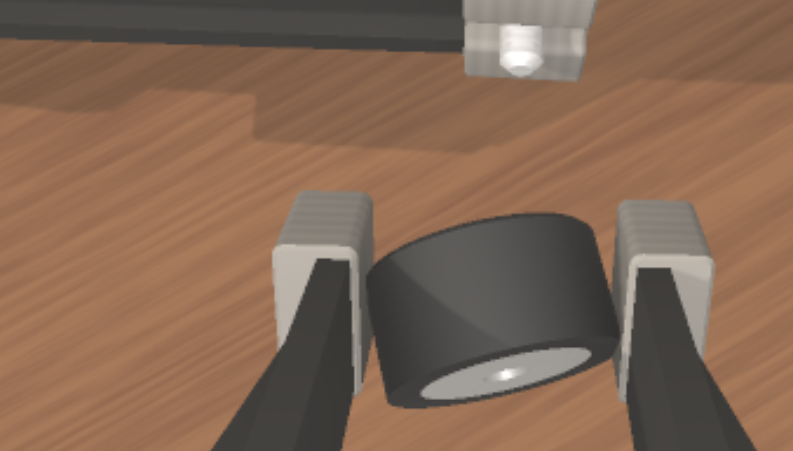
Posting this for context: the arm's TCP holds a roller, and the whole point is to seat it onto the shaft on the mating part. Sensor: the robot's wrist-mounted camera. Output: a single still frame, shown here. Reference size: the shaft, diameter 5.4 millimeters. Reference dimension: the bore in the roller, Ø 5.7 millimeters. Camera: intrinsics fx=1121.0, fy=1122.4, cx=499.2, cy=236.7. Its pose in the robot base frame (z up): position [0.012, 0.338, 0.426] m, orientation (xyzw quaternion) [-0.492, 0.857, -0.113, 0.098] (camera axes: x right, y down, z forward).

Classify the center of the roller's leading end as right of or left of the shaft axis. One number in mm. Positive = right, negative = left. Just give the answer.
-5

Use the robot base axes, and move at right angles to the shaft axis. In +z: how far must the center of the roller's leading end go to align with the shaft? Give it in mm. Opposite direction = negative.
4

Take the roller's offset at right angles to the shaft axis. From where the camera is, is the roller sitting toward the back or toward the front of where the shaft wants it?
back

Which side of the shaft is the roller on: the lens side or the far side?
the far side

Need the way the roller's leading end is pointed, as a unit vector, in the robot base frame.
[0.96, -0.28, 0.00]

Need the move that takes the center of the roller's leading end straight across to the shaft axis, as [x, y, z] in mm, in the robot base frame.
[-2.5, -4.3, 3.9]

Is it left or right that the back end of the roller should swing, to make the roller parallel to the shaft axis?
Left

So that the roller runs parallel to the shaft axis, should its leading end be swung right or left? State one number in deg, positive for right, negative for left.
15

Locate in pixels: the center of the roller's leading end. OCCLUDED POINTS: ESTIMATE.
[478, 255]

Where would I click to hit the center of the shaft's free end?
[520, 70]

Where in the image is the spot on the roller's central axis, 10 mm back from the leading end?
[496, 333]

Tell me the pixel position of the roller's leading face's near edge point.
[476, 217]

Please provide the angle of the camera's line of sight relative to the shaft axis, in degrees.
64

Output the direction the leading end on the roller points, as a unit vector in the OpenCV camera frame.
[-0.23, -0.93, 0.30]

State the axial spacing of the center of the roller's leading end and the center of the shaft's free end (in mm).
23

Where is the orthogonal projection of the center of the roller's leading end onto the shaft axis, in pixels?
[517, 246]

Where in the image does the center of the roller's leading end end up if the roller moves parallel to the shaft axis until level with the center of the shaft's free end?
[483, 84]
